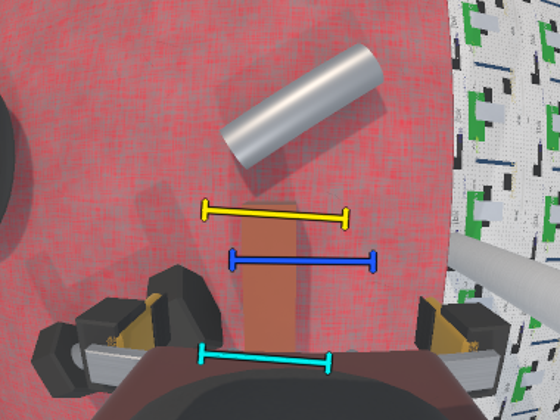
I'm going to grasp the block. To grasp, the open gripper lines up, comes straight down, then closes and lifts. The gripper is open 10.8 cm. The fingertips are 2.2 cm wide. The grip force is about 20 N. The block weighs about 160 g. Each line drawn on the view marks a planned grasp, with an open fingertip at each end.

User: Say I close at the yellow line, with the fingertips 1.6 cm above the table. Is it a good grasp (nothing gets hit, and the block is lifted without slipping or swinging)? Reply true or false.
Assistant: true
